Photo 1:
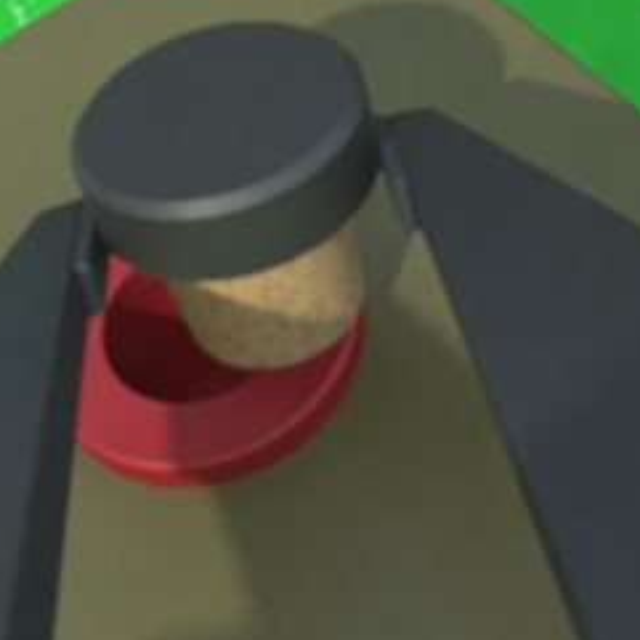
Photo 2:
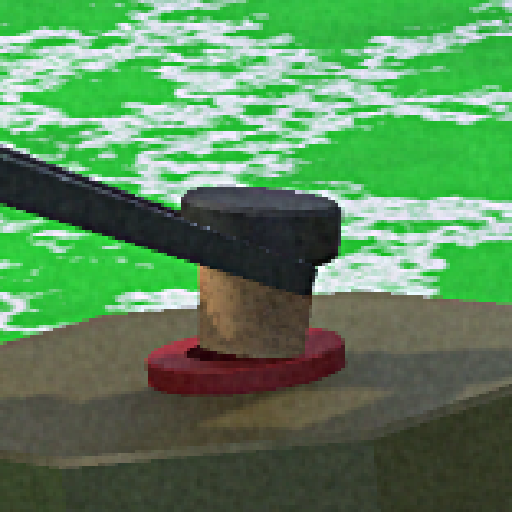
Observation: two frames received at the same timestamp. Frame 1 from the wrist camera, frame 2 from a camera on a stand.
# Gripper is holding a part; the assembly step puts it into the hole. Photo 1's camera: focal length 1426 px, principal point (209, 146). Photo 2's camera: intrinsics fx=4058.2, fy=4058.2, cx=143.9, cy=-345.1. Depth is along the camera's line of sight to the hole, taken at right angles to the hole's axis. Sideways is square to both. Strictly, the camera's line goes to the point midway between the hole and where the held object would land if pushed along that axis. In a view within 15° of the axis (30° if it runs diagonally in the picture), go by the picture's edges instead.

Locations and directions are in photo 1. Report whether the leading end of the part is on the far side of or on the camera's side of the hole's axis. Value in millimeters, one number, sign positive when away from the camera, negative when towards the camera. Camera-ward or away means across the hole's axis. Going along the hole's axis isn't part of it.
-3.6
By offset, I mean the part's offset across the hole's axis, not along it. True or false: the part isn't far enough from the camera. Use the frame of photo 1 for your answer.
True
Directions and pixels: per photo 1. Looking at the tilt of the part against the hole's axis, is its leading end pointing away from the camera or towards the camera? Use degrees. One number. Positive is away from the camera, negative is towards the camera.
-9.1
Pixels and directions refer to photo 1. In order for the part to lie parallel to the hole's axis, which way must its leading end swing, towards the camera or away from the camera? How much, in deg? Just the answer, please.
9.1 degrees away
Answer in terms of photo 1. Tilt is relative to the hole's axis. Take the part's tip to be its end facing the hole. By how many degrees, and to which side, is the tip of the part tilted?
4.3° to the left
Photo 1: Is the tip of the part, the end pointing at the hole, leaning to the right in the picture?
No
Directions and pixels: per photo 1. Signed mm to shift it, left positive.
7.6 mm
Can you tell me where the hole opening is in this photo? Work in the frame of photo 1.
(194, 316)
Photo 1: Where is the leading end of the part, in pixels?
(276, 299)
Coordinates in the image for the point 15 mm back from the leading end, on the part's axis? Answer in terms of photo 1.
(237, 181)
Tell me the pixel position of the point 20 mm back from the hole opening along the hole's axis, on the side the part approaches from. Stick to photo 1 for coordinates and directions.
(129, 190)
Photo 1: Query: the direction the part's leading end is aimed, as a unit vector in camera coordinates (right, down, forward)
[0.25, 0.75, 0.61]
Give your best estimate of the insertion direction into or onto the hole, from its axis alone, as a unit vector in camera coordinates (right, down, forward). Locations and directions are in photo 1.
[0.27, 0.63, 0.73]
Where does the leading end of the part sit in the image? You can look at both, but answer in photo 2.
(251, 347)
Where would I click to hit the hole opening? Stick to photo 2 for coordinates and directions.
(244, 347)
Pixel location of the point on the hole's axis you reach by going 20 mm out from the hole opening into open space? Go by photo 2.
(231, 223)
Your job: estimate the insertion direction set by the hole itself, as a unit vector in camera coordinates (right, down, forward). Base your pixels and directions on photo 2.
[0.10, 0.99, 0.03]
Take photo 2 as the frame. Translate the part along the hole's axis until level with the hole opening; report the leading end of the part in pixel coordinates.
(252, 357)
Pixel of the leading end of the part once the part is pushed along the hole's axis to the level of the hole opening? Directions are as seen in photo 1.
(280, 309)
